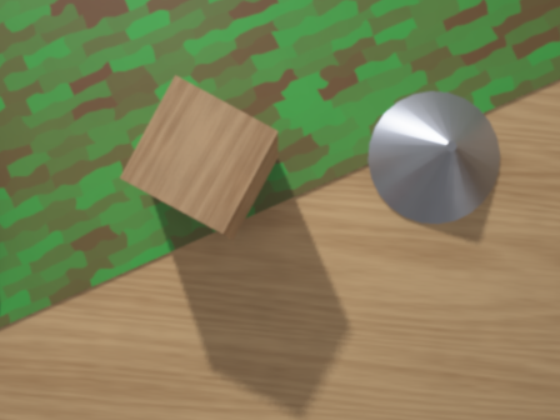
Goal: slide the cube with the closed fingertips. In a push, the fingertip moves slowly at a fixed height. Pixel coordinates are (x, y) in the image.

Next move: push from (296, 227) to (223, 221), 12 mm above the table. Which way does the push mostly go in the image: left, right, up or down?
left

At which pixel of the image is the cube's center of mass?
(207, 166)

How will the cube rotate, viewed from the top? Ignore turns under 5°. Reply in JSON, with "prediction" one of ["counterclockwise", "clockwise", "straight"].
{"prediction": "clockwise"}
